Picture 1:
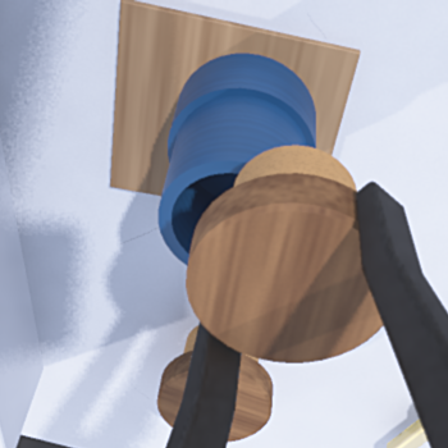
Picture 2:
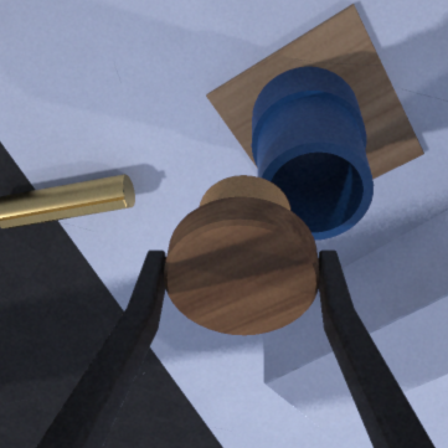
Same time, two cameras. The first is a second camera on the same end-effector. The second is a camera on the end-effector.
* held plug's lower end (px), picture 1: (295, 200)
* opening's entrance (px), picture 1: (232, 224)
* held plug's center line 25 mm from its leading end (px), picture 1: (292, 277)
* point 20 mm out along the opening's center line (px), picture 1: (225, 281)
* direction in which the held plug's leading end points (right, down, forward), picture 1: [0.00, -0.67, 0.75]
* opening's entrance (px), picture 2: (315, 194)
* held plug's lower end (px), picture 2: (244, 214)
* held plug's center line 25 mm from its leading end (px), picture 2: (242, 272)
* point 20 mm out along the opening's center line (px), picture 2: (320, 235)
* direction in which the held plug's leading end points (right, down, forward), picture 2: [0.01, -0.67, 0.74]
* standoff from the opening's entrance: 10.9 mm
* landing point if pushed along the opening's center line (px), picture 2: (245, 193)
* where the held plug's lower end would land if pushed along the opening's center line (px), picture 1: (296, 171)
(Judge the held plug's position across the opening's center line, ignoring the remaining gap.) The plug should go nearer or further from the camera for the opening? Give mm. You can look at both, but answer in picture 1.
Further, 16.3 mm.
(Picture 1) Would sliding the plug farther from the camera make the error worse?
No
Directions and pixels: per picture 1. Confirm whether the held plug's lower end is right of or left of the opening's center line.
right
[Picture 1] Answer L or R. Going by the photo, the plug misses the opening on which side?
R
